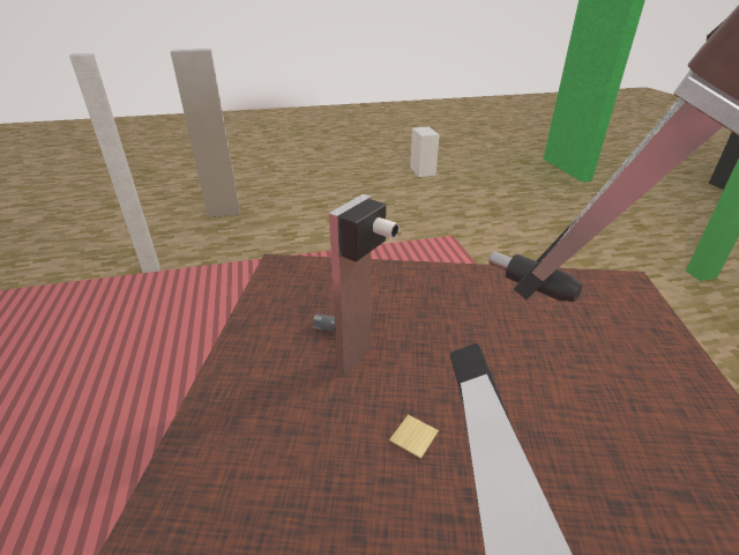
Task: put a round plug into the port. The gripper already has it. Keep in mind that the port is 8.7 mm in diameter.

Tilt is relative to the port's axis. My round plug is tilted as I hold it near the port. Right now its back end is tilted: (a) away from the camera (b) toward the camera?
b
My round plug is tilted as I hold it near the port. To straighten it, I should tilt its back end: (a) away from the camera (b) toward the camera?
a
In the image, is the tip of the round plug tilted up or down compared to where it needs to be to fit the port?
up
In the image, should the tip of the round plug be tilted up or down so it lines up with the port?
down
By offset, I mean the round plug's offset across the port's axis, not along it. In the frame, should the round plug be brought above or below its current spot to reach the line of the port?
Below
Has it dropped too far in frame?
No
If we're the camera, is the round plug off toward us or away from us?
toward us
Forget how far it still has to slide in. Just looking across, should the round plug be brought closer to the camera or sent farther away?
farther away
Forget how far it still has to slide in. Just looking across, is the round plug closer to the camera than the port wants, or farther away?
closer
